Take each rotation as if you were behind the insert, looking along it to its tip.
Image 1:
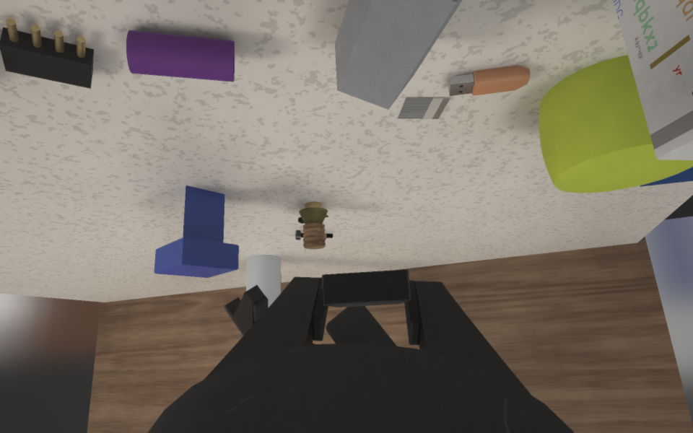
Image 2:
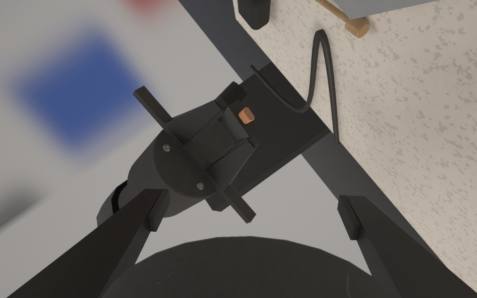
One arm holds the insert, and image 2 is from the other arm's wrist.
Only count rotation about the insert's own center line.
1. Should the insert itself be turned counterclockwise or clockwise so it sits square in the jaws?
clockwise
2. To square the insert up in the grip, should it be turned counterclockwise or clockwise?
clockwise
